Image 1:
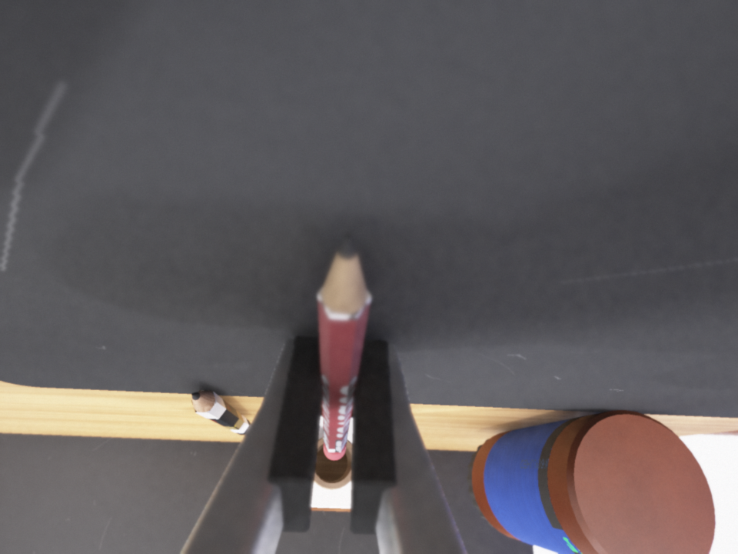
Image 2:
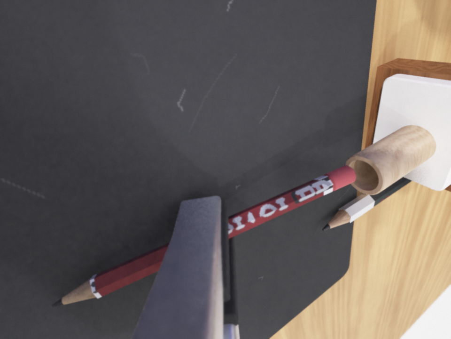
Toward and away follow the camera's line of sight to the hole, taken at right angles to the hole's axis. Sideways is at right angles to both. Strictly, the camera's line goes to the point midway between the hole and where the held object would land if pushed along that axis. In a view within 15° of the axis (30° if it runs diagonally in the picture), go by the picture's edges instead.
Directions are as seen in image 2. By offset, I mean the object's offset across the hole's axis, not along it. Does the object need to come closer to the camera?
Yes.

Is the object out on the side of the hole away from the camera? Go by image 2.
Yes

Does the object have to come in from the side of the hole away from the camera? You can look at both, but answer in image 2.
Yes

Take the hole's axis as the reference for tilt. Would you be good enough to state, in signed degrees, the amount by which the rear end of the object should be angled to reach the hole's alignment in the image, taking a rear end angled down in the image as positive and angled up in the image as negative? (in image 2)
+6°

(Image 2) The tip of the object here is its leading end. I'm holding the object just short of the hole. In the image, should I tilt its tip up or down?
Up

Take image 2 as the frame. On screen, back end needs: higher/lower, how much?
Lower, 6°

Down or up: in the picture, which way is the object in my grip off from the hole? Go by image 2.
up

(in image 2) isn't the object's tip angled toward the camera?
yes

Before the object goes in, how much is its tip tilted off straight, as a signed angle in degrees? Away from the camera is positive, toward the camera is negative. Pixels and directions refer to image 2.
-7°
